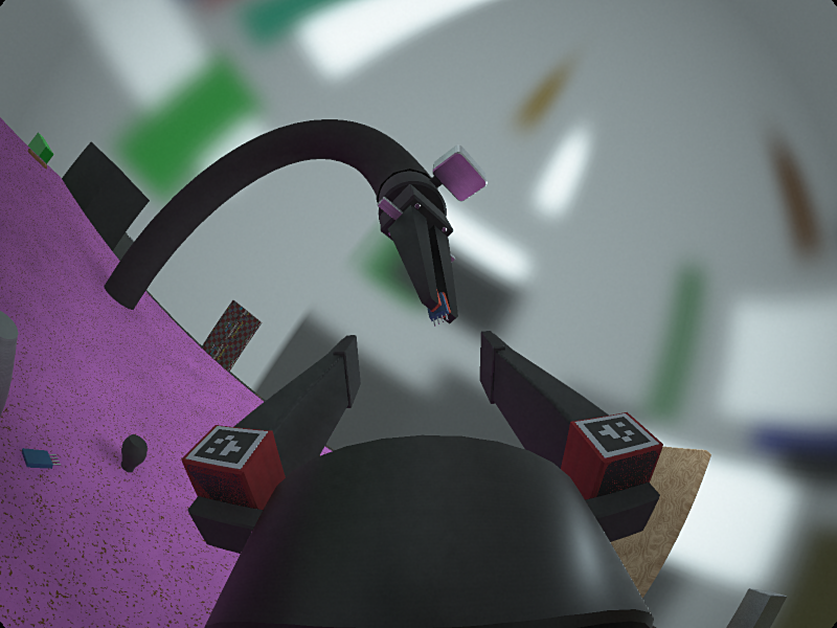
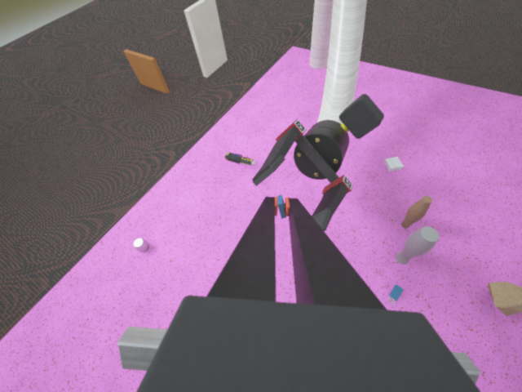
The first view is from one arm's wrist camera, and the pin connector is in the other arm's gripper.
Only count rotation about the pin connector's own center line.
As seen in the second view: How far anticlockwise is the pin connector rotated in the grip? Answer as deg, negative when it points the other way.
+19
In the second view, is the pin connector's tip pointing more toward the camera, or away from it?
Away
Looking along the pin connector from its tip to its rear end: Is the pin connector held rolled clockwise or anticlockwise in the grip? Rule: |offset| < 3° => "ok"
Clockwise
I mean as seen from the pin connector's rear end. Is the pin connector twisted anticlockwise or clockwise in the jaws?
Anticlockwise
